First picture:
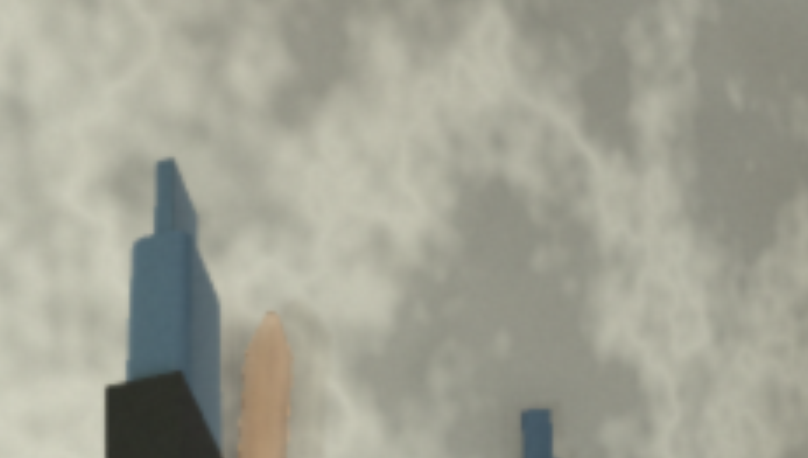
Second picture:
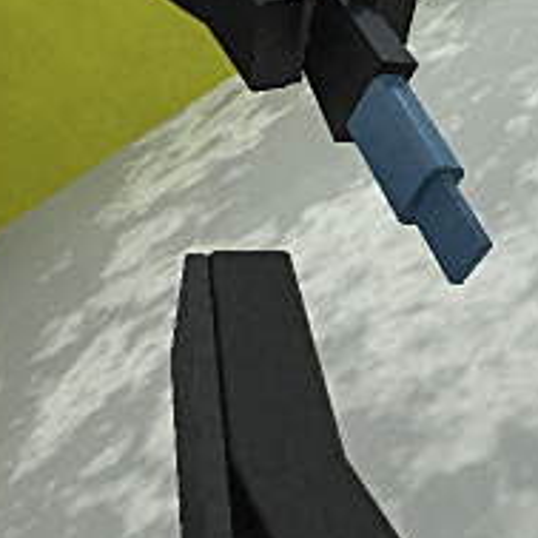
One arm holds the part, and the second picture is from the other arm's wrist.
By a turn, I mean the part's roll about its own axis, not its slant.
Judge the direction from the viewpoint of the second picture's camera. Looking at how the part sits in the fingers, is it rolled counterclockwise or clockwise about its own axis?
clockwise
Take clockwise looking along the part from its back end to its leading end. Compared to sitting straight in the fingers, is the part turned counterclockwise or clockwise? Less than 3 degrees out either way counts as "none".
counterclockwise
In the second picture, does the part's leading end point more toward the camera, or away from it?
toward
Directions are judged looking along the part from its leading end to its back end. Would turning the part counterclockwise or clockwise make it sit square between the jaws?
counterclockwise
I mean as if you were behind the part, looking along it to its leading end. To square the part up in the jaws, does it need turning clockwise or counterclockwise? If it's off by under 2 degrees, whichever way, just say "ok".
clockwise
